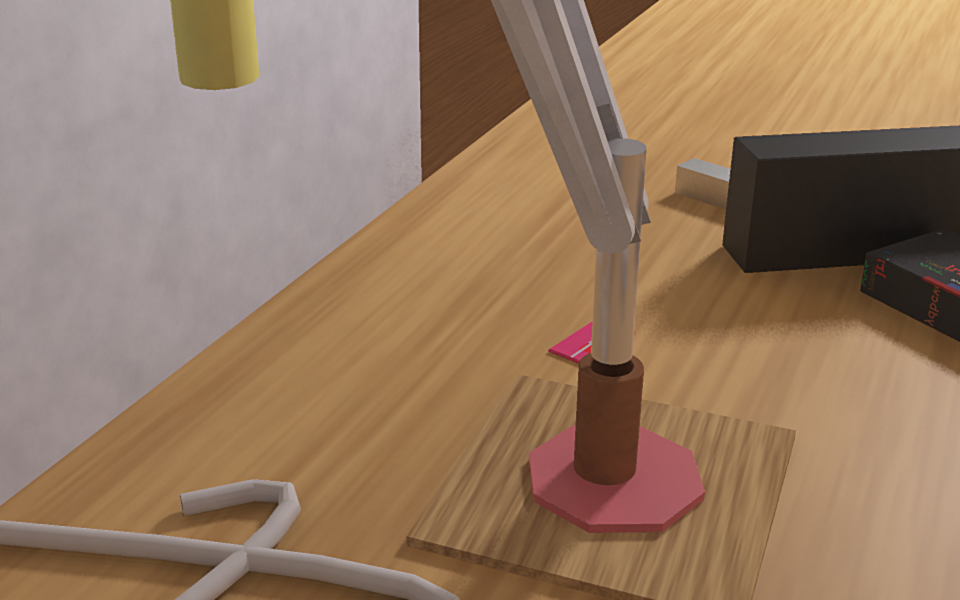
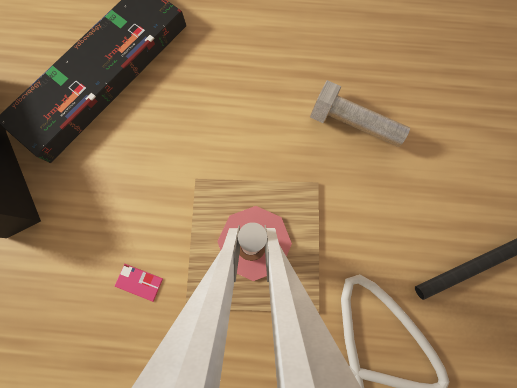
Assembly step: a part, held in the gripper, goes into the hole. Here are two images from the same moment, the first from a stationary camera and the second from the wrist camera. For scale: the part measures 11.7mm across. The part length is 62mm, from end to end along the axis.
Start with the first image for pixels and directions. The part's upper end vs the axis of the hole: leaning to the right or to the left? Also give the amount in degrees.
0°

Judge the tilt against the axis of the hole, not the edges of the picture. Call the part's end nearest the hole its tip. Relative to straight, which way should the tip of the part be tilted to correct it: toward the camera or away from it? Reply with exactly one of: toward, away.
toward

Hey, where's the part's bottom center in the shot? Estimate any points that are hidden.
(611, 353)

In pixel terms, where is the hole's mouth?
(611, 365)

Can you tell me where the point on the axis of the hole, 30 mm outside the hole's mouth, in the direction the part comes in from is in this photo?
(617, 269)

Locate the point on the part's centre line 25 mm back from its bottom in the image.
(616, 275)

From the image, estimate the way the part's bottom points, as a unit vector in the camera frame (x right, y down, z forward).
[0.01, 0.87, 0.49]

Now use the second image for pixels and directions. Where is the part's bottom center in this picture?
(251, 244)

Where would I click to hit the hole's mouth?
(251, 245)

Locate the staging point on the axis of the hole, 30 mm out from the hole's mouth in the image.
(249, 242)

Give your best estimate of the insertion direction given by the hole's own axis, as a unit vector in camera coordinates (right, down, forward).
[0.00, 0.21, 0.98]

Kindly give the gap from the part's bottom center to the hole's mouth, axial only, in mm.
3.8

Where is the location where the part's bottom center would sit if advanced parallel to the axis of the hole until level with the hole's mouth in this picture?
(251, 245)

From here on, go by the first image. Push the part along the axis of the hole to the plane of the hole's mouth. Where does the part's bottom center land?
(610, 365)
